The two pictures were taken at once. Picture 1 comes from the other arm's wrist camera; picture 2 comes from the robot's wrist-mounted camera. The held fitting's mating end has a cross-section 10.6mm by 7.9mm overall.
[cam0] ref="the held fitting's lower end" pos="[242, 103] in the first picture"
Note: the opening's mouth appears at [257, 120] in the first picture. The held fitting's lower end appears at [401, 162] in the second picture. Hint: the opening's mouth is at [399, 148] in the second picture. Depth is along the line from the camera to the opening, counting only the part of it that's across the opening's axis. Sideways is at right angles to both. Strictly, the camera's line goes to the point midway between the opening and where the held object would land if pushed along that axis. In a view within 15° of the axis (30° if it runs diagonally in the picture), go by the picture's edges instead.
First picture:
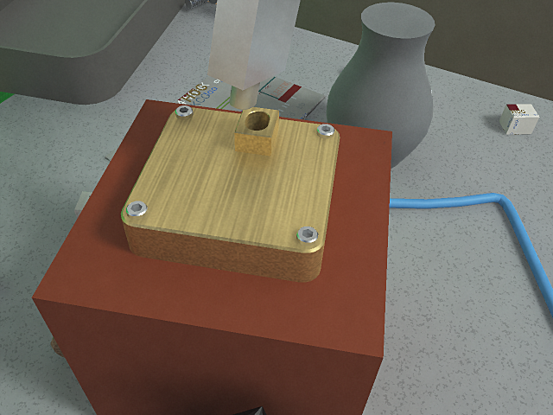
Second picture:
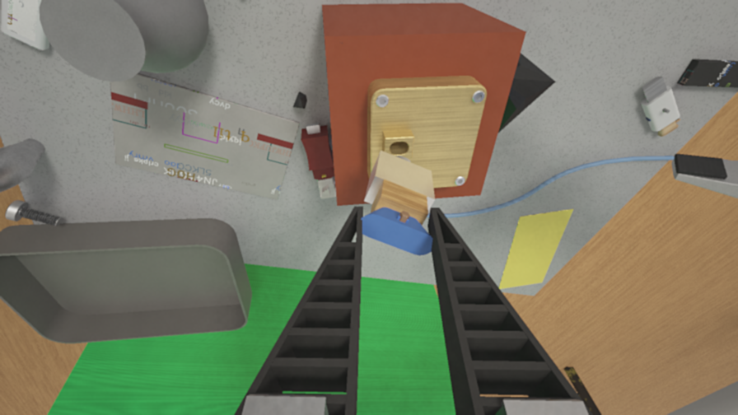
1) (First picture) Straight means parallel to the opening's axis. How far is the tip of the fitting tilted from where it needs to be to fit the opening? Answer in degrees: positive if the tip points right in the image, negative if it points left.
-10°

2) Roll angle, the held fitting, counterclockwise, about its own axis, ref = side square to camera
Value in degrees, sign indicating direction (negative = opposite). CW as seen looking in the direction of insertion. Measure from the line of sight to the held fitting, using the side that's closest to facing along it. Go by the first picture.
-28

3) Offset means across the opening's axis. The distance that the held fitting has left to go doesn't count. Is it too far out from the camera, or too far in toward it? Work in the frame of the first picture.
Too far out from the camera, 0.9 mm.

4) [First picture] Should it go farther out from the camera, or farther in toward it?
Farther in toward the camera, 0.9 mm.

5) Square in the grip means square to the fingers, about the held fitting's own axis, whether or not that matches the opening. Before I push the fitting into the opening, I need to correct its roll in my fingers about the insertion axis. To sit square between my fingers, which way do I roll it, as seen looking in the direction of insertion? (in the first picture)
Counterclockwise

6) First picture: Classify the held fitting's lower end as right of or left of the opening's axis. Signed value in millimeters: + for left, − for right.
+5.1

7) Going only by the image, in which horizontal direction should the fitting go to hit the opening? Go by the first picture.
Rightward

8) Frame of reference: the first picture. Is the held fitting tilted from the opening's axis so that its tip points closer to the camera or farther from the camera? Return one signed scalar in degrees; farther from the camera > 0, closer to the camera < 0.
-12

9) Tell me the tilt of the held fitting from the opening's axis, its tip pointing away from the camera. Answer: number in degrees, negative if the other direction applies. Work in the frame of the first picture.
-12

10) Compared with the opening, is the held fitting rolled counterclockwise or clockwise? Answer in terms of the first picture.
Clockwise

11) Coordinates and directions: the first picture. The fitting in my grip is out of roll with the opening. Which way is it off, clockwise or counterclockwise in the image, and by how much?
Clockwise, by 21°.

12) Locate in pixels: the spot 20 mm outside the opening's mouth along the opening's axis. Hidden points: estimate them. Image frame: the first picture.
[257, 70]

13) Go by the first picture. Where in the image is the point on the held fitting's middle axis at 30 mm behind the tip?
[258, 14]

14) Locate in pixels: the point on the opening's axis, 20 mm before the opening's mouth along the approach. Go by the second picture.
[407, 168]

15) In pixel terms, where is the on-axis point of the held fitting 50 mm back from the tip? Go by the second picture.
[398, 212]

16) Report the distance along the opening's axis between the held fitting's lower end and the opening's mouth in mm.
6.5 mm

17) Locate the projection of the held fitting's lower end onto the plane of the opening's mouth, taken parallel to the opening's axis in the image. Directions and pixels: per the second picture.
[399, 156]

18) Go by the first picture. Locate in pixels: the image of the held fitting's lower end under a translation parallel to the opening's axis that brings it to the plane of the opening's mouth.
[242, 119]
